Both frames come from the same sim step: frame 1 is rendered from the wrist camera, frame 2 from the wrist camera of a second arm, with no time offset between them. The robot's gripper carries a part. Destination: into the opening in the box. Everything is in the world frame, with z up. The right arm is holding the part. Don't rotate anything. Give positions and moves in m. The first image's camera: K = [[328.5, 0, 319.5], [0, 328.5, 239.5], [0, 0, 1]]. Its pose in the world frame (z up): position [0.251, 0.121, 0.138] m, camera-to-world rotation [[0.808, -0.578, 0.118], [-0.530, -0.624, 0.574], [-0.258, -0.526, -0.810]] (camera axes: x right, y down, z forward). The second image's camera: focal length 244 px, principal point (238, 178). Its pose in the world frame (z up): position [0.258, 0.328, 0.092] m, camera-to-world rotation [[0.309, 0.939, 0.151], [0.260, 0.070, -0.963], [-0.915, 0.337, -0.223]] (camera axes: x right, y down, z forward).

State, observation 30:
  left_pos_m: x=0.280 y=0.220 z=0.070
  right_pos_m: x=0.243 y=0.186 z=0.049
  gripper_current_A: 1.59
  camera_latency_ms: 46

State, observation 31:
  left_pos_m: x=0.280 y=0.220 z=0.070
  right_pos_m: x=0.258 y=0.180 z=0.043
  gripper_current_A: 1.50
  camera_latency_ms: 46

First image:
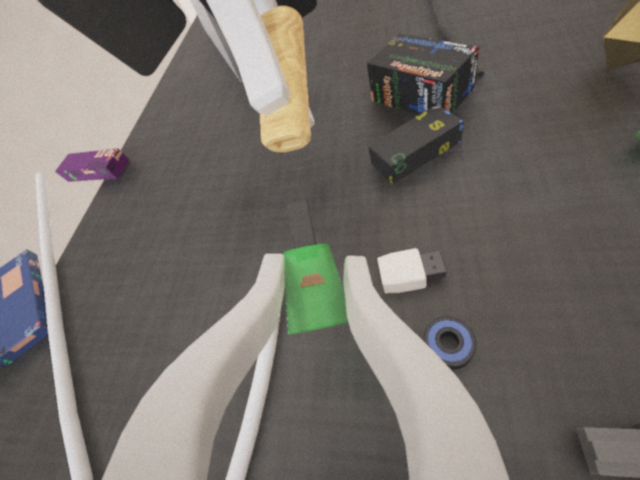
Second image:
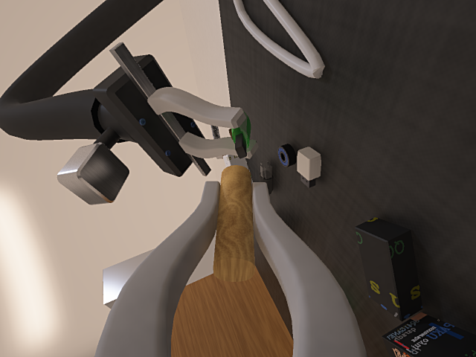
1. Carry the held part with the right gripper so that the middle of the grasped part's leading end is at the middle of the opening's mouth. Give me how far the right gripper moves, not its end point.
x=0.010 y=0.016 z=0.011
